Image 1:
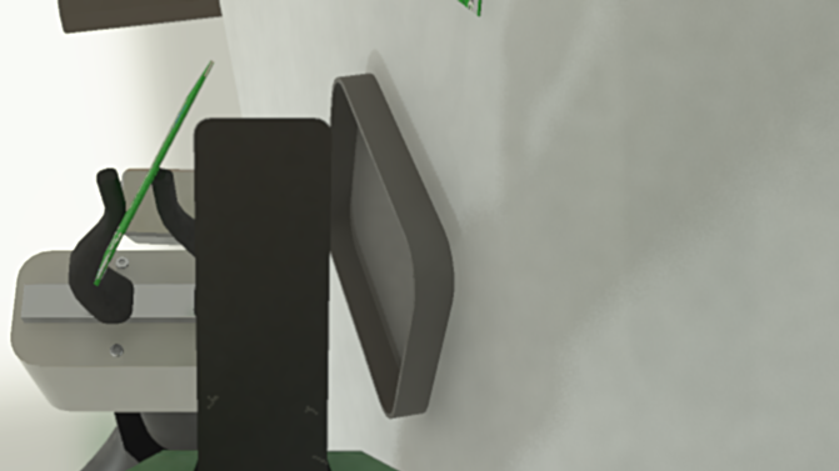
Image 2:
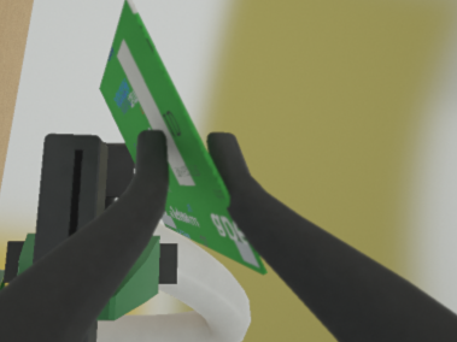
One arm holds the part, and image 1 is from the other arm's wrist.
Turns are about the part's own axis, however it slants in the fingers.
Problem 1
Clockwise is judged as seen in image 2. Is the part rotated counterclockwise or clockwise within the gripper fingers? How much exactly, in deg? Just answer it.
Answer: counterclockwise, 29°
